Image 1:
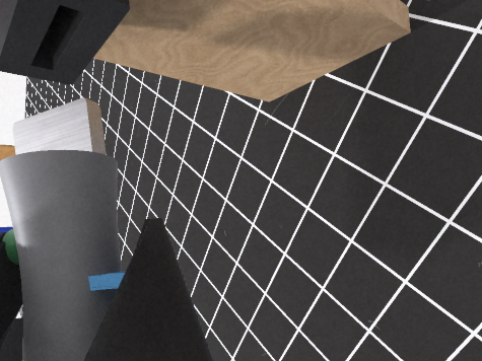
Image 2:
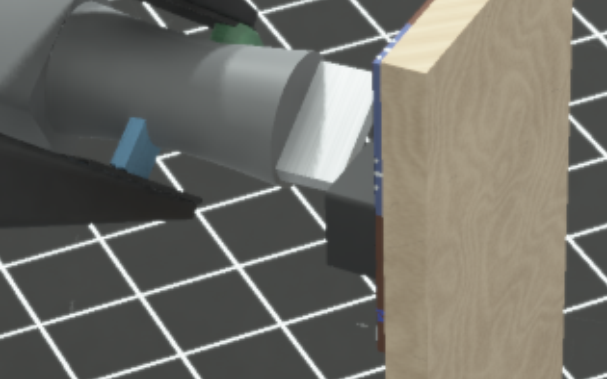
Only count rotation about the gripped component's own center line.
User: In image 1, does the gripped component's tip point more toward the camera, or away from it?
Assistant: Away
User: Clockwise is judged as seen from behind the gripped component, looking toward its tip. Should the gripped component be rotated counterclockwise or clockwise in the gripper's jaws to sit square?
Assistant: Clockwise
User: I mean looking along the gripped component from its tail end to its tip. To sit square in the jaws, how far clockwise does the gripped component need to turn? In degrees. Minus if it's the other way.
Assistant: 18.7
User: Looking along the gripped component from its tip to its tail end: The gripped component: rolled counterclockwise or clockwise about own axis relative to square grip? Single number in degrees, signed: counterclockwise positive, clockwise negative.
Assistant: -18.7
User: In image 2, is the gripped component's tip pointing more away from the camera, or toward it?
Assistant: Toward
